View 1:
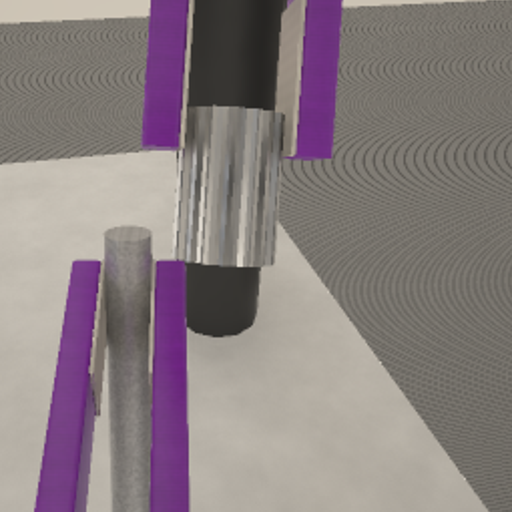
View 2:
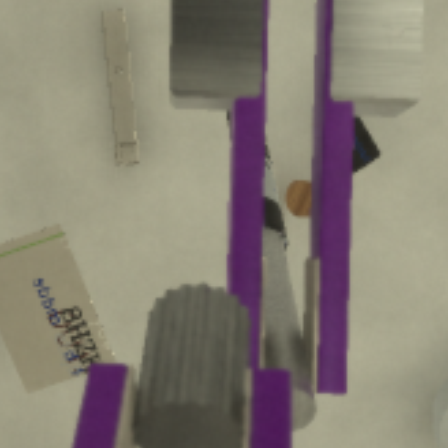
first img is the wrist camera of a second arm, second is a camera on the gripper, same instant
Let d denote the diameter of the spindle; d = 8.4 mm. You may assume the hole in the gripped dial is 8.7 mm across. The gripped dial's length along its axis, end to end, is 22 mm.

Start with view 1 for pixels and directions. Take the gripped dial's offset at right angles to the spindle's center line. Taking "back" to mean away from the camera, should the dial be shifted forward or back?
back

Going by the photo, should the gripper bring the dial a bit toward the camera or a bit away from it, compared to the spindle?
A bit away from the camera, 18.1 mm.

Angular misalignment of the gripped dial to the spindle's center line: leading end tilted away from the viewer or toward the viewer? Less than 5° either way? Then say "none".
toward

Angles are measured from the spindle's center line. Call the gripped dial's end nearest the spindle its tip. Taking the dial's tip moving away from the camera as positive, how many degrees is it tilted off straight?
-14°
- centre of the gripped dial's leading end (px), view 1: (222, 259)
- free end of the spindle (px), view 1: (127, 233)
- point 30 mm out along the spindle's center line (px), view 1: (124, 60)
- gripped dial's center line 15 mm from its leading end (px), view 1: (229, 158)
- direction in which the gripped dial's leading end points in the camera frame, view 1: [-0.07, 1.00, 0.01]
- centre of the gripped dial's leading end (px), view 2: (200, 320)
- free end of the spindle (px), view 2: (290, 410)
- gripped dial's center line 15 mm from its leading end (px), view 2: (192, 397)
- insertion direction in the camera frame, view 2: [-0.06, -0.46, 0.88]
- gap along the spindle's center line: 2.0 mm
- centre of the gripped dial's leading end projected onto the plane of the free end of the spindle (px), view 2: (199, 313)
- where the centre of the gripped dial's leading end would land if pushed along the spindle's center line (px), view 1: (222, 272)

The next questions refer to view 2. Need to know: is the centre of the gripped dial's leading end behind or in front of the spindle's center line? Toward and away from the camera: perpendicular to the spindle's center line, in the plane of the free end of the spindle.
in front

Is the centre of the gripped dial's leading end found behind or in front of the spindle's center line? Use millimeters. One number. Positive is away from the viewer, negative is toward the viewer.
-20.0
